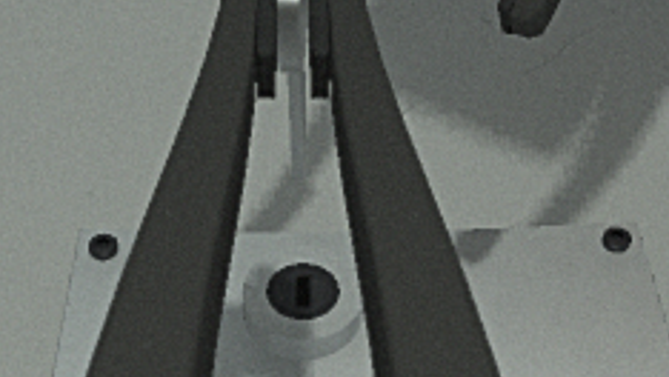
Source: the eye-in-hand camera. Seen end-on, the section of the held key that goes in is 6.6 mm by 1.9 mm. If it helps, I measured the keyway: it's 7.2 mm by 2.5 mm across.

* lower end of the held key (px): (300, 174)
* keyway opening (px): (303, 291)
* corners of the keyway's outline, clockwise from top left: (295, 275), (309, 275), (310, 307), (295, 307)
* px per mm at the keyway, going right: 5.8
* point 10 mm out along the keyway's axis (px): (303, 254)
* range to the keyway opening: 18.8 cm
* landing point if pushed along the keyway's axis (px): (299, 278)

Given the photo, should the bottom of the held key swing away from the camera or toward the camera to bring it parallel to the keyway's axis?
toward

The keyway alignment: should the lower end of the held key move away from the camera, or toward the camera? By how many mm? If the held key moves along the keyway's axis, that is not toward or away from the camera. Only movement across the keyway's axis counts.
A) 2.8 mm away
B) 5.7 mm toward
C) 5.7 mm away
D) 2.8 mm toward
D
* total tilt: 5 degrees
